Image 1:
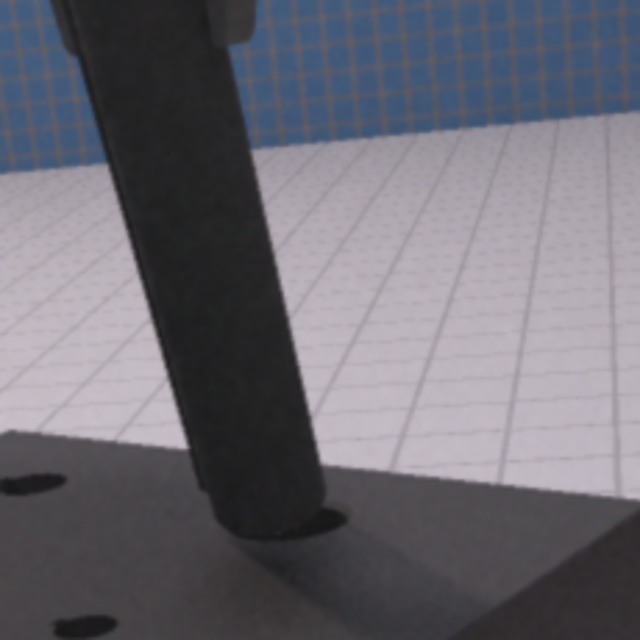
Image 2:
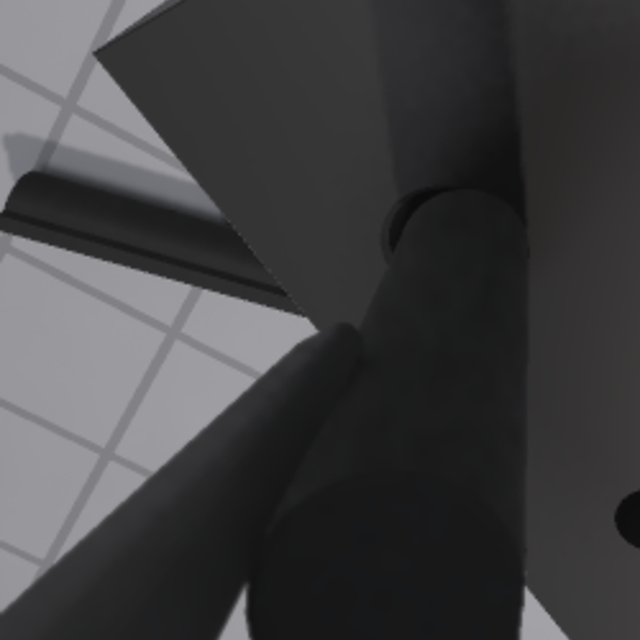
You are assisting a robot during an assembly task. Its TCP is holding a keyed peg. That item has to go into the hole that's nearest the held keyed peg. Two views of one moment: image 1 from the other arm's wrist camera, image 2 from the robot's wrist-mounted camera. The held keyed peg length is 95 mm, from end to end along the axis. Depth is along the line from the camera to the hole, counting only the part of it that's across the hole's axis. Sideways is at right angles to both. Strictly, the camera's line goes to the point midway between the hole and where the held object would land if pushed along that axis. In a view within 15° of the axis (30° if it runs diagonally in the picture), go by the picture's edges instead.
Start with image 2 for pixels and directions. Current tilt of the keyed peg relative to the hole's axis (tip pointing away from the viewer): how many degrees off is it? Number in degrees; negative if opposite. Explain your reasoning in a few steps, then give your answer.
If it were straight, the keyed peg would be seen about 33° from end-on
It's seen about 13° from end-on
Its rear end leans 33 - 13 = 20° toward the viewer, so its tip points away from the viewer
Answer: 20

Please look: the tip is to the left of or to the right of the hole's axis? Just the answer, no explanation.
Right

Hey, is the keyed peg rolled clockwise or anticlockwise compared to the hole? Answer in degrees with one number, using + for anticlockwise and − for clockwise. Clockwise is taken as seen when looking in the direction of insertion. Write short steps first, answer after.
Across its tip, its midline runs from (415, 281) to (514, 219)
Matched to the hole, that would run from (415, 281) to (514, 219)
So it's rolled about 0°
Answer: 0

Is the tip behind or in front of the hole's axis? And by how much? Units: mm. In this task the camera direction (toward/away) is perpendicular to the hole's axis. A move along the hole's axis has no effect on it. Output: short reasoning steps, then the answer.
Image 2: tip at (465, 250), hole at (449, 247)
Image 1: tip at (270, 502), hole at (289, 519)
Let g be the gap along the axis, d the offset away from image 2's camera, and s the offset to the right in image 2
s ≈ 1.9 mm
In image 2 it looks -0.5 mm out along the axis: 0.54 g + 0.84 d - 0.01 s = -0.5
In image 1 it looks 2.6 mm out along the axis: 0.95 g + 0.31 d + 0.04 s = 2.6
Solving: g = 3.6 mm, d = -2.9 mm
Answer: 2.9 mm in front
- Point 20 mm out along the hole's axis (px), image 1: (273, 378)
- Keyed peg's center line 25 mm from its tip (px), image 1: (231, 349)
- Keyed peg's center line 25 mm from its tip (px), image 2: (453, 300)
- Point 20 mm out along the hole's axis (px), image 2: (402, 332)
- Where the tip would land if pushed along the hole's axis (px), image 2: (472, 236)
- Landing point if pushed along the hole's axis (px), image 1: (273, 527)
